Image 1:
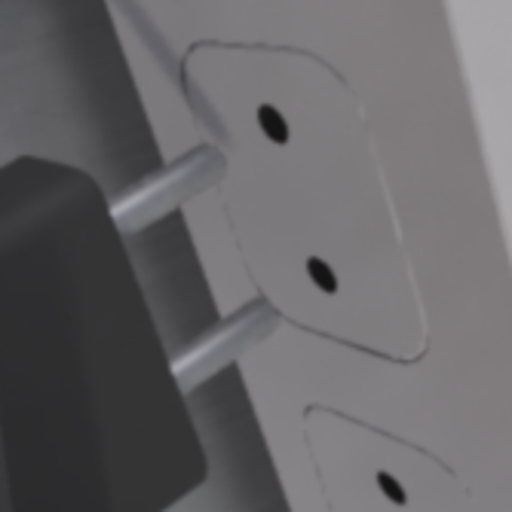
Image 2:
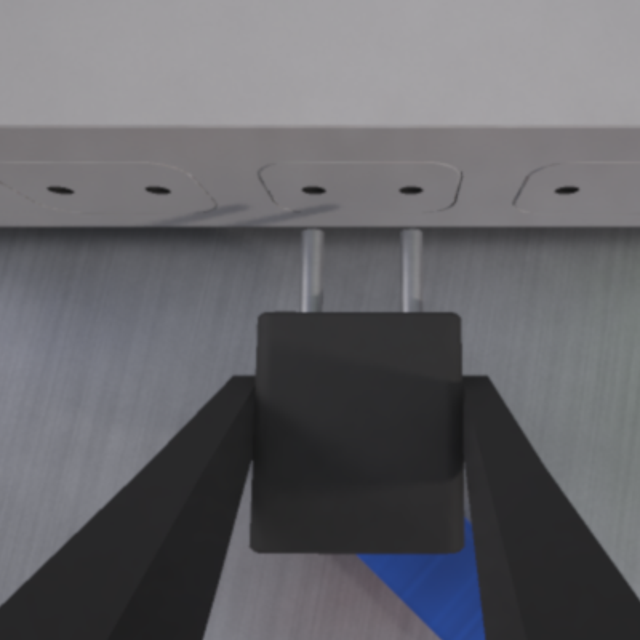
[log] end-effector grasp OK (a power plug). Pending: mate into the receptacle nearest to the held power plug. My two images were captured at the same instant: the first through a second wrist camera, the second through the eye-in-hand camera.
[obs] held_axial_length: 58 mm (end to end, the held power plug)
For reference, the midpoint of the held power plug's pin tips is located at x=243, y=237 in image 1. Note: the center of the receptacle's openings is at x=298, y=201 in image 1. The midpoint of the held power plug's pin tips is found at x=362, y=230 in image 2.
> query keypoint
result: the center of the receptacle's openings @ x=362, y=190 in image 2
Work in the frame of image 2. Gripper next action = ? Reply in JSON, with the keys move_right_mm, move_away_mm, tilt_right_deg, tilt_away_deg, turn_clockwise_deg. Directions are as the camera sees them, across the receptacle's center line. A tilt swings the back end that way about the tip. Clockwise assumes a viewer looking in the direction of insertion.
{"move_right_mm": 0.0, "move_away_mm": 0.1, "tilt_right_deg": 0, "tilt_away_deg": 0, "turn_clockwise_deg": 0}
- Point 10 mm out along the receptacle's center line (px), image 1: x=229, y=245
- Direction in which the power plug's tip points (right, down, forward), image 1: [0.80, -0.47, 0.37]
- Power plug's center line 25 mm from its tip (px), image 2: x=360, y=360
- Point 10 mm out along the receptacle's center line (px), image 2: x=362, y=240
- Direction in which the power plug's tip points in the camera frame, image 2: [0.00, -0.99, 0.16]
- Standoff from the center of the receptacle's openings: 8 mm
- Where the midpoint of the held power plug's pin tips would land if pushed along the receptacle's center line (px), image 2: x=362, y=190
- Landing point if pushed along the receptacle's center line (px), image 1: x=298, y=201
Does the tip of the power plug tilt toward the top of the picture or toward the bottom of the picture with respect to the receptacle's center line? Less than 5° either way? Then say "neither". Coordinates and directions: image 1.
neither
